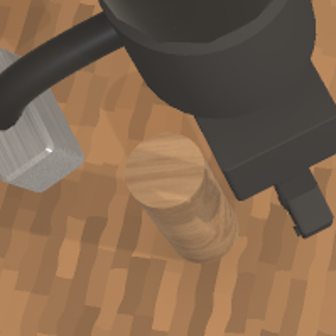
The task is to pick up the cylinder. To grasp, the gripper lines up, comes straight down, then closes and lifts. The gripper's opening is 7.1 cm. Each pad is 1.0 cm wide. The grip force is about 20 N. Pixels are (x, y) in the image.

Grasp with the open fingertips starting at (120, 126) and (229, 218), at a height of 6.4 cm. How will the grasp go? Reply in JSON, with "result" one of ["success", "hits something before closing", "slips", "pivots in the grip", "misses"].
{"result": "success"}
